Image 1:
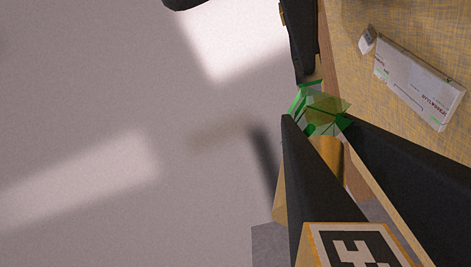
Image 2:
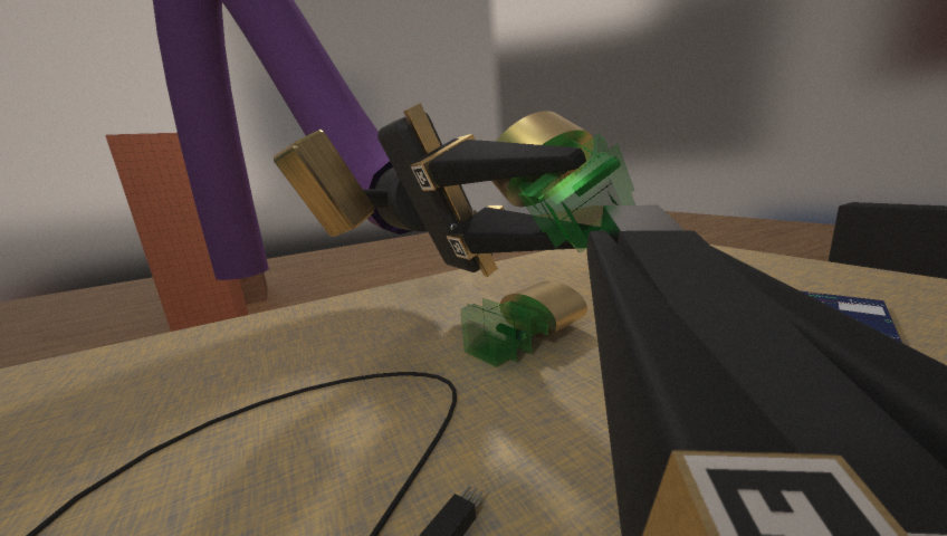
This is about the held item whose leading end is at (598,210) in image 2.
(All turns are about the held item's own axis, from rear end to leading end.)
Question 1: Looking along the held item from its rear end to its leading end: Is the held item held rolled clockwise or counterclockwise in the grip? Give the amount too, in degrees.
Clockwise, 13 degrees

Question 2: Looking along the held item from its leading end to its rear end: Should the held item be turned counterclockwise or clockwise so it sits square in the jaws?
Clockwise

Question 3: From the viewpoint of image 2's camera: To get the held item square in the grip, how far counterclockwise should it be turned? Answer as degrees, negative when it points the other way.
-13
